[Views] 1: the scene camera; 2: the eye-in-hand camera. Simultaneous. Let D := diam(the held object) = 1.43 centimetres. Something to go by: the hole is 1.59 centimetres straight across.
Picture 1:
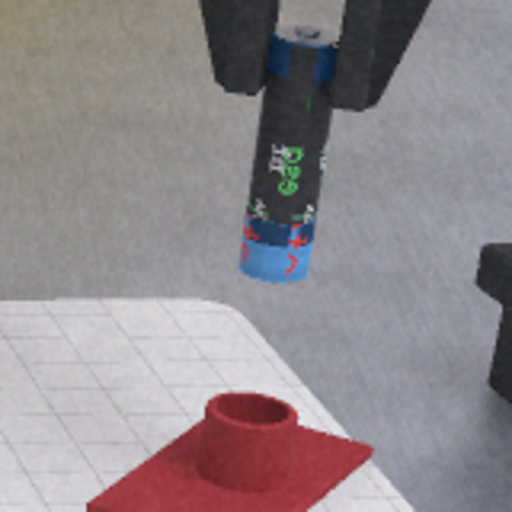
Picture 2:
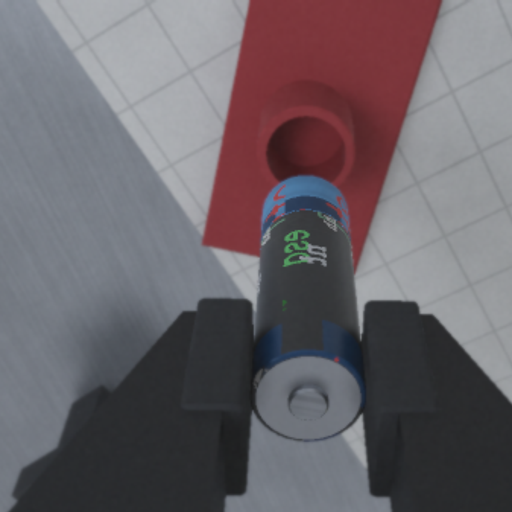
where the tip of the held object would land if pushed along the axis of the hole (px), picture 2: [305, 138]

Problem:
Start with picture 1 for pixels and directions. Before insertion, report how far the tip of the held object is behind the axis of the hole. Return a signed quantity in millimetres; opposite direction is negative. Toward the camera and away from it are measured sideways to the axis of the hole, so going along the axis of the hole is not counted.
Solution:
-3.3

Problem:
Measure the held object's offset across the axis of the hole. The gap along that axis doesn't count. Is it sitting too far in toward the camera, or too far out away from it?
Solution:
Too far in toward the camera
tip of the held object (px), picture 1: [272, 271]
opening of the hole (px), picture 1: [252, 409]
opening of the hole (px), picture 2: [306, 154]

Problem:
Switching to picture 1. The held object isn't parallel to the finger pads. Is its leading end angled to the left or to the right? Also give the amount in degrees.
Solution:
0 degrees
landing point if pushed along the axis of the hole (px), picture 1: [249, 414]

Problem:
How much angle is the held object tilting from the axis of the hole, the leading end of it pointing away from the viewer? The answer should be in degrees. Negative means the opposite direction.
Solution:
0

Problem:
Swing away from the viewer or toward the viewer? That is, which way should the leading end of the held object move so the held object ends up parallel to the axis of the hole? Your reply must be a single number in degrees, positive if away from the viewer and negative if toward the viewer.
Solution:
0
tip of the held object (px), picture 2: [305, 214]
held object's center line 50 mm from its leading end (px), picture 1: [307, 35]
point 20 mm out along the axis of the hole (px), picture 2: [305, 199]

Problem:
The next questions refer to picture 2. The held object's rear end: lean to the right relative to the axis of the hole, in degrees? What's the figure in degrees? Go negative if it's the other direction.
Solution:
1

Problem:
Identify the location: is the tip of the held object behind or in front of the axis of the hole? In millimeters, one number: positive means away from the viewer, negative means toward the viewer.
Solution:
-3.4
